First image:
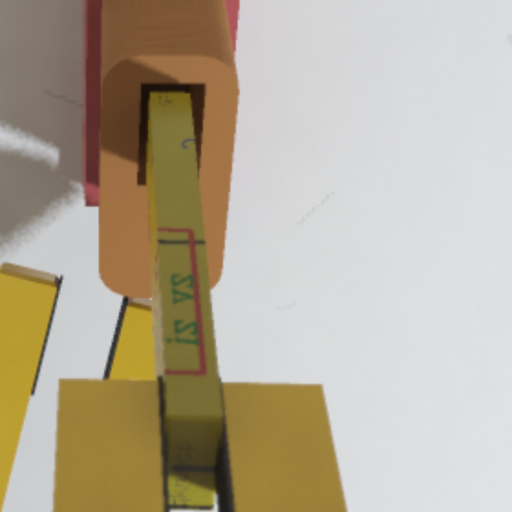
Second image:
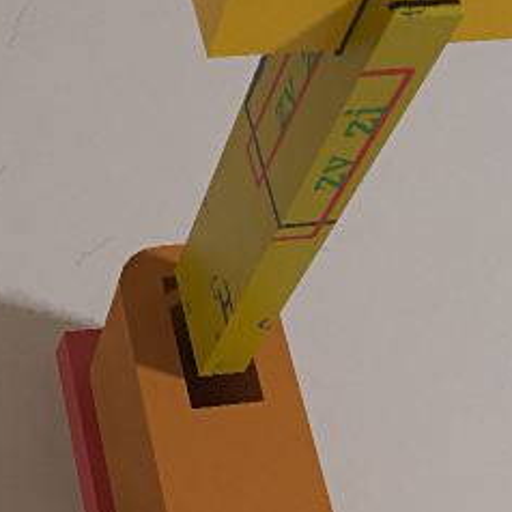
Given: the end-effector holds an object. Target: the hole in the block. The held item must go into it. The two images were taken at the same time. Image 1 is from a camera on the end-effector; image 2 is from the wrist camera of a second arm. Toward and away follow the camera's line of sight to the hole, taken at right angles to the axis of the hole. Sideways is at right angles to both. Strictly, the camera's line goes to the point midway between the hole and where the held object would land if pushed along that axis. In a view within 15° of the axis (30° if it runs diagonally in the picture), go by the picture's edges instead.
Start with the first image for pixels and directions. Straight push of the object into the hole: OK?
No. Shift the object 1.8 mm farther from the camera. Then push it straight in.
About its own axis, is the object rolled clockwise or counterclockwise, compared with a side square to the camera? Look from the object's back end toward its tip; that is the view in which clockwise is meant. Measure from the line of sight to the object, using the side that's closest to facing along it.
Clockwise
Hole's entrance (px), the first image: (170, 136)
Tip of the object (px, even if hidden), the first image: (167, 134)
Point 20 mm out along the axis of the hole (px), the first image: (176, 210)
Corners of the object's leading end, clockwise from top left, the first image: (152, 93), (186, 93), (181, 172), (148, 172)
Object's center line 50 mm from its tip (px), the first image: (182, 351)
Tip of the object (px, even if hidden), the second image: (207, 321)
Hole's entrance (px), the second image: (212, 337)
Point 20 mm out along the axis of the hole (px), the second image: (250, 265)
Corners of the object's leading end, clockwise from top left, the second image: (177, 274), (214, 270), (239, 370), (200, 374)
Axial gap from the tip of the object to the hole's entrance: 1.9 mm
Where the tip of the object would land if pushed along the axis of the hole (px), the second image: (204, 327)
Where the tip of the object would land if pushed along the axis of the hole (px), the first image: (166, 127)
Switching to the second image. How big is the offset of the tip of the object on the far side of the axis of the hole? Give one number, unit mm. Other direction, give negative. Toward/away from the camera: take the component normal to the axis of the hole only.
1.0
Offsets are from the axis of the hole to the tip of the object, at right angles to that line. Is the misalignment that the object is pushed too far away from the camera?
Yes
